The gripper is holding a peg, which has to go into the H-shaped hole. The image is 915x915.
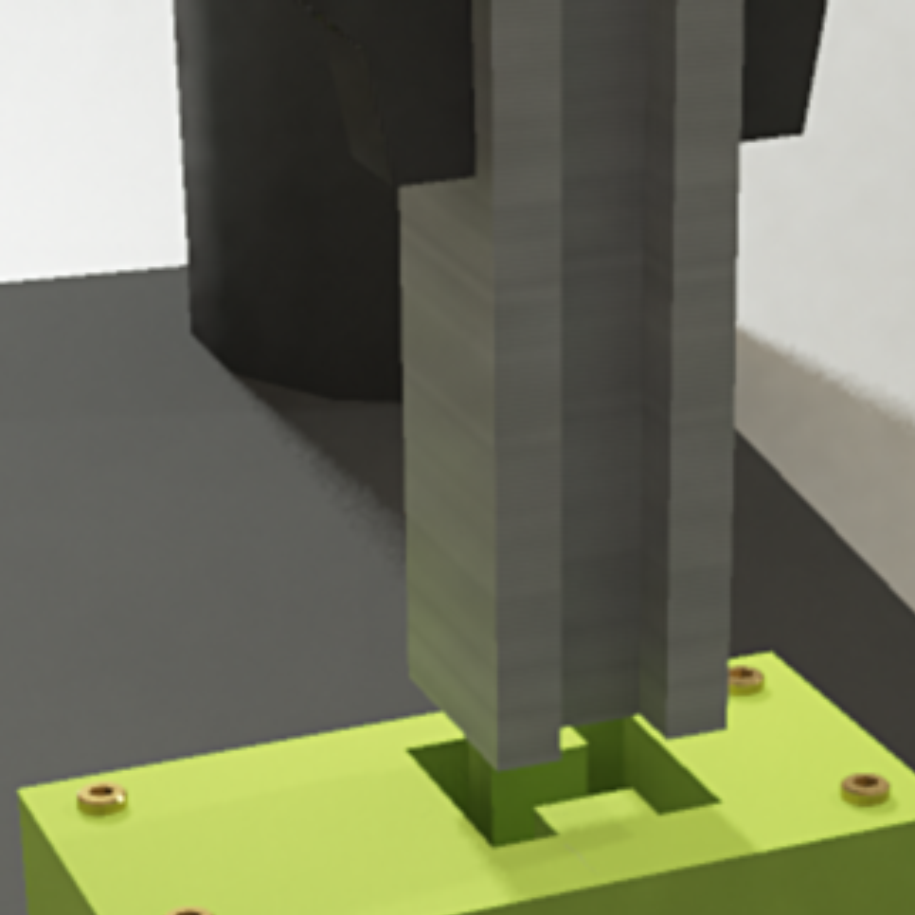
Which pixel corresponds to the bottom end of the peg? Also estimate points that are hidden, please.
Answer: (565, 702)

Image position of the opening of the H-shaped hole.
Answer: (561, 775)

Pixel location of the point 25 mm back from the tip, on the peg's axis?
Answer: (566, 407)

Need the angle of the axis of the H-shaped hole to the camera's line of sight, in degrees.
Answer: 64

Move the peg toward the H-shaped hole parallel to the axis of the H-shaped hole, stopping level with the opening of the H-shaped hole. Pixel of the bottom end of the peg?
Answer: (566, 786)

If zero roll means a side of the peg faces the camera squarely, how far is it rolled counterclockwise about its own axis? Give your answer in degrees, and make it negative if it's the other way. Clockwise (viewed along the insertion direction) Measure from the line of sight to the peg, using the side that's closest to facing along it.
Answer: 23

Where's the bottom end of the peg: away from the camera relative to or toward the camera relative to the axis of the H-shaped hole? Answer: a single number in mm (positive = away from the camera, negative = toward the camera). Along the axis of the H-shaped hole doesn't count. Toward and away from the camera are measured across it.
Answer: -2

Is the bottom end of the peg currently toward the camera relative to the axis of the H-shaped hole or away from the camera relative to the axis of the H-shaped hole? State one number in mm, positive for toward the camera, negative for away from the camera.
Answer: 2

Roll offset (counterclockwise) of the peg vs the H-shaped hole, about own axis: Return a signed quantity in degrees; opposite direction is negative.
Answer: 0

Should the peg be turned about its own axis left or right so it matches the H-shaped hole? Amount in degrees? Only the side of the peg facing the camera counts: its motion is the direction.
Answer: 0°

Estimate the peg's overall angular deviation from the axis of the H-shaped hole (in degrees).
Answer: 1
